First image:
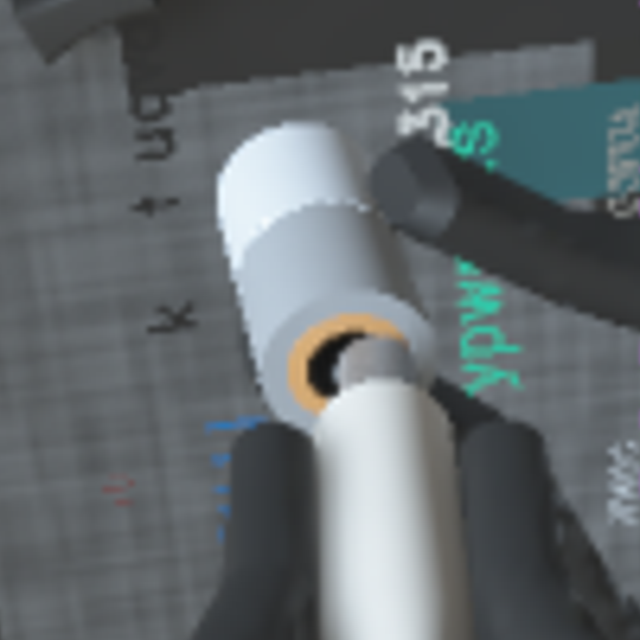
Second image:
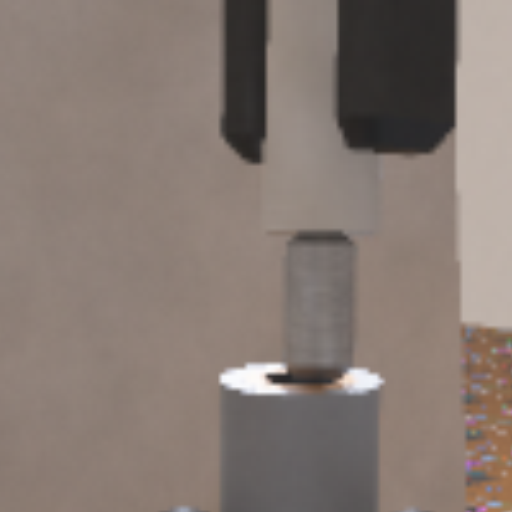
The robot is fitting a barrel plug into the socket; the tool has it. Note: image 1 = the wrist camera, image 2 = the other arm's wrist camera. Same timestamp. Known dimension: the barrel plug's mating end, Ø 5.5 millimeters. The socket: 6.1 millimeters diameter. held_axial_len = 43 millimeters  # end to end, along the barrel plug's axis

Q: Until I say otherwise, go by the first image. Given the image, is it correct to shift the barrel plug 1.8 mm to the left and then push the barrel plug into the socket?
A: Not yet. Tilt the barrel plug's rear end 6.0° to the right and 9.2° away from the viewer, pivoting on its tip. Then make that move, and push it straight in.
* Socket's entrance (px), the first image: [349, 366]
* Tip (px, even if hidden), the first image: [376, 365]
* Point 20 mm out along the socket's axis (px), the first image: [402, 543]
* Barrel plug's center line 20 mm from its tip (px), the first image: [387, 511]
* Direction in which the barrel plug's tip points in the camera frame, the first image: [-0.02, -0.52, 0.85]
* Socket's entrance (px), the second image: [300, 379]
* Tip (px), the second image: [318, 377]
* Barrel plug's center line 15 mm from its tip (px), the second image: [323, 182]
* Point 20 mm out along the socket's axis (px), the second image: [304, 121]
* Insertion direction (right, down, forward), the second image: [-0.01, 0.95, 0.31]
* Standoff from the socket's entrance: 0.5 mm
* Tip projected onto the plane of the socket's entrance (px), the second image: [317, 382]
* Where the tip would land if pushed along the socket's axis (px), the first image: [375, 361]
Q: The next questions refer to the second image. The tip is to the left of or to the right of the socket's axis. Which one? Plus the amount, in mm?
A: 1.3 mm right
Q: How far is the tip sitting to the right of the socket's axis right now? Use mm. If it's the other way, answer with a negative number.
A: +1.3
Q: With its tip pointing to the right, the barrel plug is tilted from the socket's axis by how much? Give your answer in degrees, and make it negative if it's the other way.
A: -0.7
